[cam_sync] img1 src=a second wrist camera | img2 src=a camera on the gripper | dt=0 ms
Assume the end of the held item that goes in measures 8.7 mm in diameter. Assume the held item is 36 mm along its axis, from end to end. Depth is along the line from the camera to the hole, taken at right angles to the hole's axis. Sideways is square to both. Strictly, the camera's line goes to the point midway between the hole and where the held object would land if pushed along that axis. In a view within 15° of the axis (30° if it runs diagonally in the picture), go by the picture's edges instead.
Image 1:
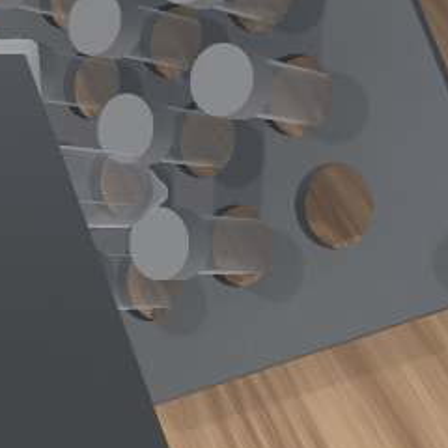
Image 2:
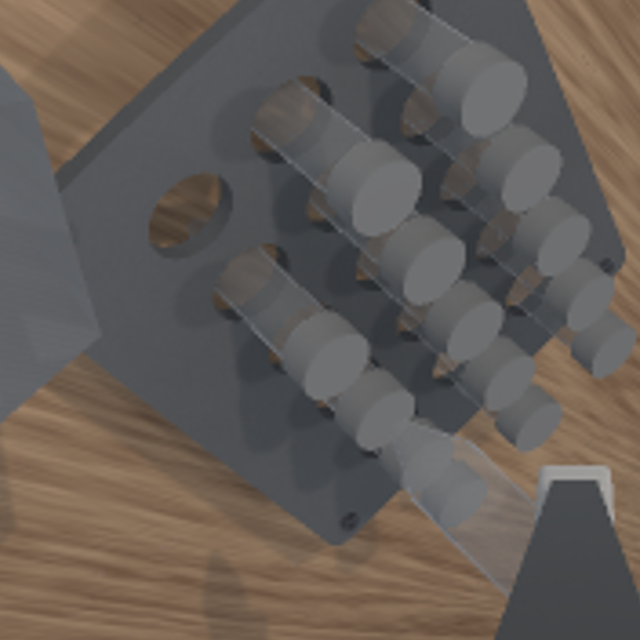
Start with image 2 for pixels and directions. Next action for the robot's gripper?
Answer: It's lined up and straight, so slide it straight in.
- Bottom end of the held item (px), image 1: (160, 193)
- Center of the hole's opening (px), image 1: (333, 205)
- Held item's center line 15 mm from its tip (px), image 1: (83, 187)
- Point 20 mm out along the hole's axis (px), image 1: (262, 199)
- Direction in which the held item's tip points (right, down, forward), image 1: [0.67, 0.14, 0.73]
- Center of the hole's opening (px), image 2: (191, 216)
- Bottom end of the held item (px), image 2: (398, 427)
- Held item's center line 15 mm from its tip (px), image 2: (487, 516)
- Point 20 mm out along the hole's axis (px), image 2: (276, 301)
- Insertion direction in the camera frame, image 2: [-0.68, -0.61, 0.42]
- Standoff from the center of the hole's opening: 44.6 mm
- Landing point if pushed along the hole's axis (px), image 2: (186, 217)
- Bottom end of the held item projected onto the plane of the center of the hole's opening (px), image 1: (337, 207)

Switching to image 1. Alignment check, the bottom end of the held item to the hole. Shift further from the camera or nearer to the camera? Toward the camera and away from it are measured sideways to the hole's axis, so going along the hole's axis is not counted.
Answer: Further

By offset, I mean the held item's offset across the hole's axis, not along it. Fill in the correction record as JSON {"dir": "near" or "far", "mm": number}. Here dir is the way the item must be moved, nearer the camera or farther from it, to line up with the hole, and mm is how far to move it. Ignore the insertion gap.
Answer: {"dir": "far", "mm": 0.6}
